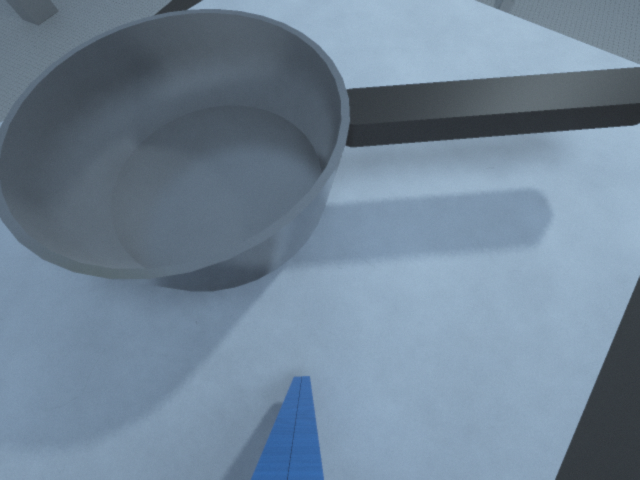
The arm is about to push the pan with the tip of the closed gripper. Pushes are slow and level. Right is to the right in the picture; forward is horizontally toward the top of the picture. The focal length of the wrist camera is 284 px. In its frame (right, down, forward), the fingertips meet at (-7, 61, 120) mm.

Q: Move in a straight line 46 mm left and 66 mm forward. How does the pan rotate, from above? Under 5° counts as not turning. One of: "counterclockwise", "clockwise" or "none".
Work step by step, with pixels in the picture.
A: The push goes from (302, 384) to (217, 242).
In the picture, it goes mostly up.
The center of mass is at (226, 162). Projected to the push's height, it's at (233, 175).
The push's line passes left of the center of mass.
Pushing up, left of the center of mass, turns it clockwise.
Answer: clockwise
